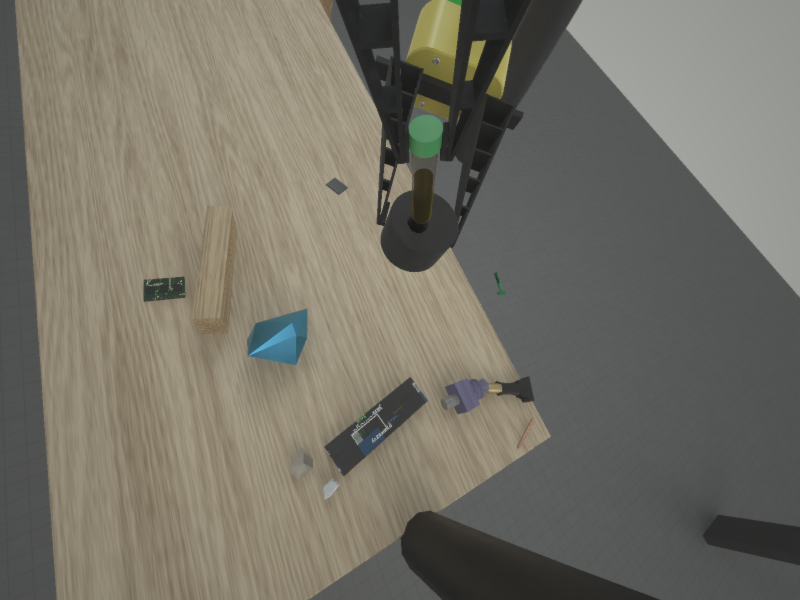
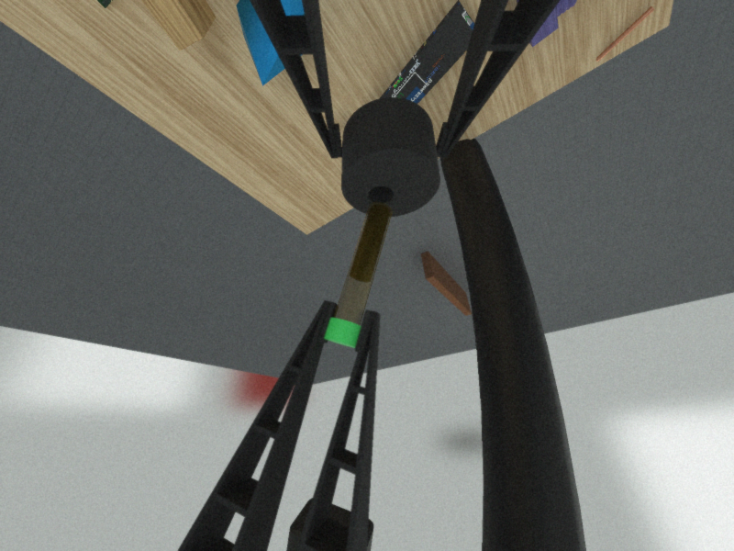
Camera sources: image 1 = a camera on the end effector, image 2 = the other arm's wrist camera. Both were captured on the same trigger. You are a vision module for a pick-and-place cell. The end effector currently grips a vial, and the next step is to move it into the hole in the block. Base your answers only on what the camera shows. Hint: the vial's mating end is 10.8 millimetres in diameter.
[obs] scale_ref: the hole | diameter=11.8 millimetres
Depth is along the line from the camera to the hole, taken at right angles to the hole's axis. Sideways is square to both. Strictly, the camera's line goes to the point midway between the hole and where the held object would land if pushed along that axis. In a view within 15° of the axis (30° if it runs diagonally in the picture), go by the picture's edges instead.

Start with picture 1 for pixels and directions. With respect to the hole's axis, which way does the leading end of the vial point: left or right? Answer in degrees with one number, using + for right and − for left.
15
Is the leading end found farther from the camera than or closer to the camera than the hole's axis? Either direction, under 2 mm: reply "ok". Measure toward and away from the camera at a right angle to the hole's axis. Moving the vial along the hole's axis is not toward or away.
ok
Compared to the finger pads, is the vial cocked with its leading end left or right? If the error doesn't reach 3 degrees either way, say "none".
none
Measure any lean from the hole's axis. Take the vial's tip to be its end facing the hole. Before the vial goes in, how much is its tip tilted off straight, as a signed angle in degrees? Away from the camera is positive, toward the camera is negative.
+9°
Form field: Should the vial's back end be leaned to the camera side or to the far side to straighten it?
The back end should be leaned 9° to the far side.
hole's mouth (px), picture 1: (417, 223)
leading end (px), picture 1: (421, 216)
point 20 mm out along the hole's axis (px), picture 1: (429, 203)
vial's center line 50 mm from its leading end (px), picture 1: (424, 149)
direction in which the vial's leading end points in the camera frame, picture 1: [0.06, 0.28, 0.96]
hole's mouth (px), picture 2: (380, 196)
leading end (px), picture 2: (380, 208)
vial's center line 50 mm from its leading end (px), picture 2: (348, 316)
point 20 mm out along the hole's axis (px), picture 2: (382, 234)
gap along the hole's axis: 7.0 mm
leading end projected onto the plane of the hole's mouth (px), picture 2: (380, 195)
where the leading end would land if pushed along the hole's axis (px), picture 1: (417, 222)
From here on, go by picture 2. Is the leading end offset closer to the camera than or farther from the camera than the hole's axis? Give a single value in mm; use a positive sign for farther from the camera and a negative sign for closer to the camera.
-0.5
